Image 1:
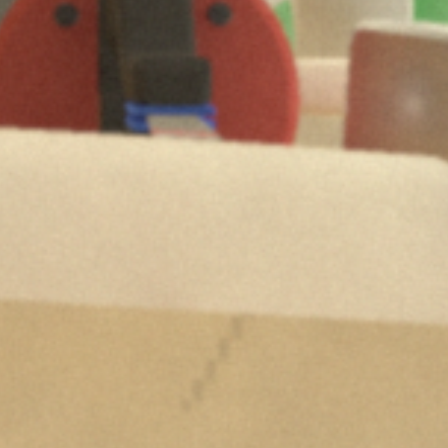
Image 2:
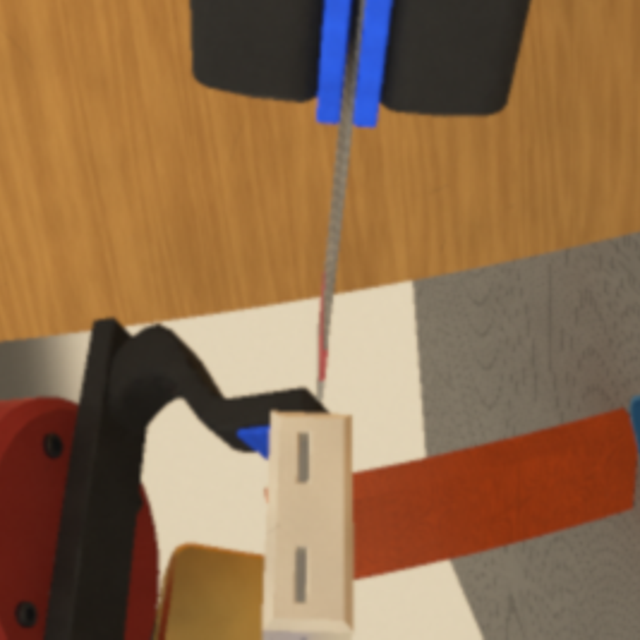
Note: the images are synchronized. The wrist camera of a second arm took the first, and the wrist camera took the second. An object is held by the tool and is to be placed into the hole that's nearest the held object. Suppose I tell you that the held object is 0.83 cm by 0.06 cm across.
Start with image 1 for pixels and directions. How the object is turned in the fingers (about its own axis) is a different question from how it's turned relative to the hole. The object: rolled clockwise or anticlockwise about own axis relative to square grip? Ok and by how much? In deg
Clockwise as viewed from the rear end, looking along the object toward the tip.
4° anticlockwise
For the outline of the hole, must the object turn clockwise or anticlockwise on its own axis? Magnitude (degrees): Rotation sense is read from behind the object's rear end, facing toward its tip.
0°
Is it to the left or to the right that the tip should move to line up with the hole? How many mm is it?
2 mm right
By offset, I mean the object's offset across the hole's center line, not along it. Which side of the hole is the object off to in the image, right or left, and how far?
Left, 2 mm
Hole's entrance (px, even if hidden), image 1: [276, 236]
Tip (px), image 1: [188, 139]
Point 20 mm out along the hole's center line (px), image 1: [245, 194]
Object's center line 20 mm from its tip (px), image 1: [180, 128]
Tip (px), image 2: [320, 362]
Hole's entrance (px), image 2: [301, 574]
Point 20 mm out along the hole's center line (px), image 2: [304, 536]
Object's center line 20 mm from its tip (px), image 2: [332, 244]
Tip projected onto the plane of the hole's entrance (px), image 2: [302, 562]
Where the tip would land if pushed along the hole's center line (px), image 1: [245, 235]
